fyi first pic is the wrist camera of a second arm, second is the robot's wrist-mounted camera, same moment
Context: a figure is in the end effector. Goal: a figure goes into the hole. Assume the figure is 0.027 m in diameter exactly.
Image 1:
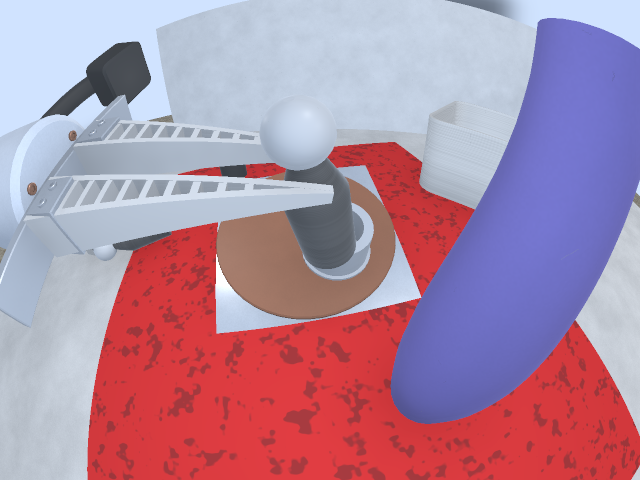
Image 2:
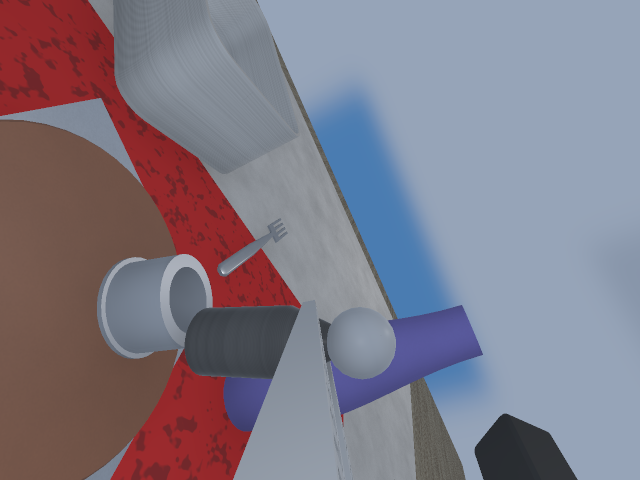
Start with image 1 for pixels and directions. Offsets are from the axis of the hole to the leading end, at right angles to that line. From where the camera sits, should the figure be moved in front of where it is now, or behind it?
behind
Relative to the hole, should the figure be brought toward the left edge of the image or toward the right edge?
It should be brought toward the right edge.
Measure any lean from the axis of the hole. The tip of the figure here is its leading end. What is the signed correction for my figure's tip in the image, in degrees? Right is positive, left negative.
-10°
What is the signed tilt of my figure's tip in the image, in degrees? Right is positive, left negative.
10°
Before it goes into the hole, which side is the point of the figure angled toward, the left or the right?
It's angled toward the right.
